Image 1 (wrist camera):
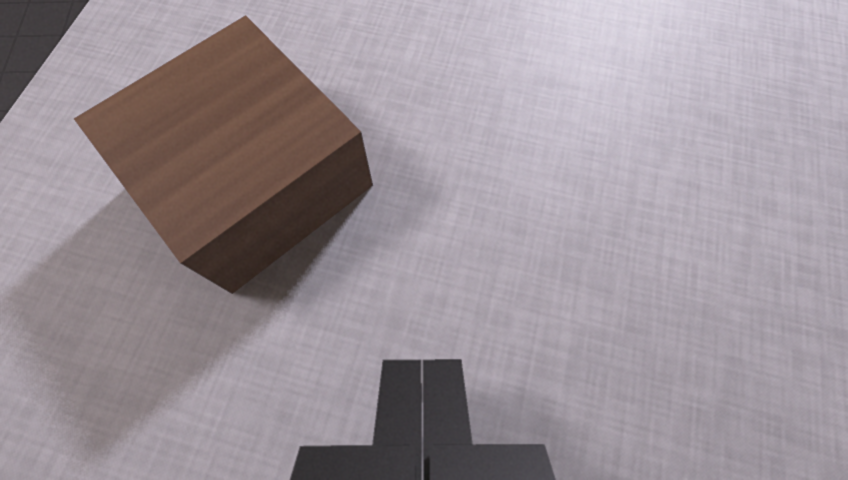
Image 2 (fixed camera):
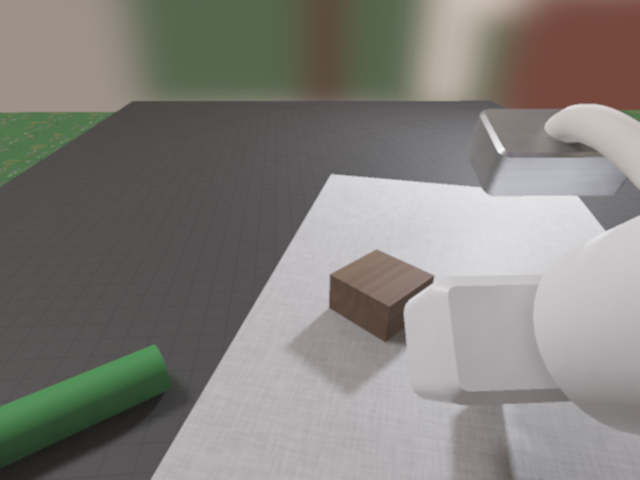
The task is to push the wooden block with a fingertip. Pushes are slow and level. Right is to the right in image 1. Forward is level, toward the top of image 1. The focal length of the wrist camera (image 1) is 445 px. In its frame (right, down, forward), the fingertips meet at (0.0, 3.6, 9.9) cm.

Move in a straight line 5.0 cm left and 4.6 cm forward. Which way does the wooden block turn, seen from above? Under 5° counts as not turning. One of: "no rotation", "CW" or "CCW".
CW

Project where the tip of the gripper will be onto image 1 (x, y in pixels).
(229, 211)
